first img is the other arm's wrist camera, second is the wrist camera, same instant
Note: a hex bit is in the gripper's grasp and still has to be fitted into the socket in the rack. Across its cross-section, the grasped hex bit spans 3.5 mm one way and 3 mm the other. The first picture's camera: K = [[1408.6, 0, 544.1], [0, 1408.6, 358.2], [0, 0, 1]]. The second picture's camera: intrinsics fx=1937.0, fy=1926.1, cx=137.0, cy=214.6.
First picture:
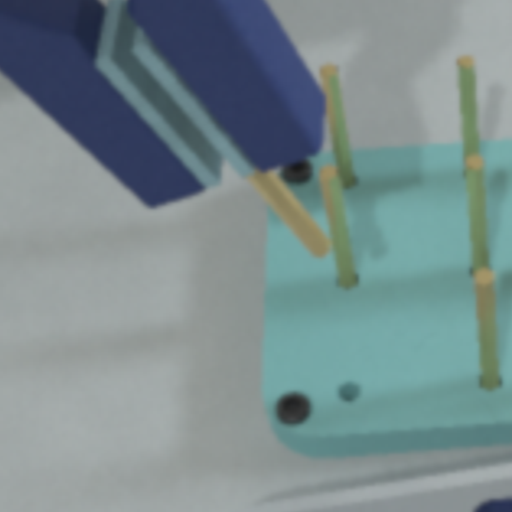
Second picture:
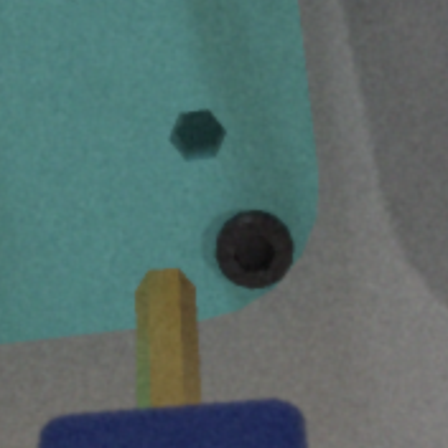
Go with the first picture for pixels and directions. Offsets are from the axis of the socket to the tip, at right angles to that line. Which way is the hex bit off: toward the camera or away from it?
Away from the camera, 1 mm.
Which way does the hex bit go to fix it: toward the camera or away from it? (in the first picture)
Toward the camera, 1 mm.
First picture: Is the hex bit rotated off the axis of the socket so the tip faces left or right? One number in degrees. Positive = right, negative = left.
21
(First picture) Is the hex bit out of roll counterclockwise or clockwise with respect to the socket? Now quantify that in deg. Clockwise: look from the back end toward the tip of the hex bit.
clockwise, 3°
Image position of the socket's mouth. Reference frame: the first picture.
(349, 391)
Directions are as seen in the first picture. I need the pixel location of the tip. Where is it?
(323, 250)
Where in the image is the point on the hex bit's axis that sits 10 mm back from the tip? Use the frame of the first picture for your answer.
(289, 209)
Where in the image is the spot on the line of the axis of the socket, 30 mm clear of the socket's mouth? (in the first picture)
(326, 278)
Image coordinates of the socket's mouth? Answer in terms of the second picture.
(197, 135)
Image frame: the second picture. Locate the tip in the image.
(165, 286)
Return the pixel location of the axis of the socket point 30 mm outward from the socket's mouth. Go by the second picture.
(190, 259)
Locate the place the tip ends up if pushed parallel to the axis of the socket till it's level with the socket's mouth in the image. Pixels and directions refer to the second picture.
(179, 136)
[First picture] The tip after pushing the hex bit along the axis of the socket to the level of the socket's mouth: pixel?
(349, 385)
